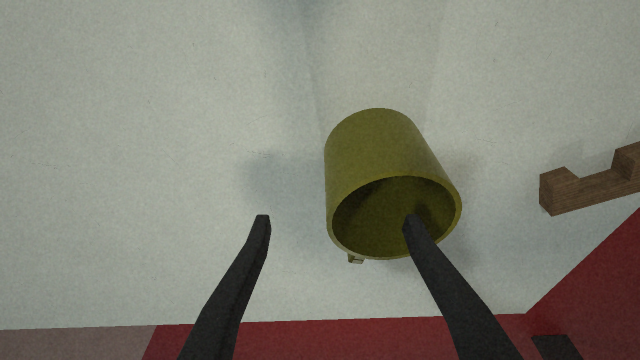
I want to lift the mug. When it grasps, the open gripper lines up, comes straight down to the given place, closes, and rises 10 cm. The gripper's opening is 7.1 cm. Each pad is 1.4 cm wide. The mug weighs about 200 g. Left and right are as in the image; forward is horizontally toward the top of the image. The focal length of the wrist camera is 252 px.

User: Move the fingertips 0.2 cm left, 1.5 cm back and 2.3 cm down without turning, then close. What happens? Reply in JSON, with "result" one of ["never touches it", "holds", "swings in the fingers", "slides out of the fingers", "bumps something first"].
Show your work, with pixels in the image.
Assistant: Open fingertips: [274, 210] and [385, 210]
Their height above the table: 6.8 cm
Way in: clear.
The fingers overlap it by 0.9 cm from their tips.
Width at the pads: 0.4 cm
Once gripped, the pads press on it about 5° from head-on.
Weight: about 200 g
Center of mass: [375, 182], 3.8 cm horizontally from the middle of where it's gripped
The pads can hold that.
Answer: {"result": "holds"}

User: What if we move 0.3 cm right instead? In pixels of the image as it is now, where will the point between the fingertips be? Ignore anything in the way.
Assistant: [343, 222]
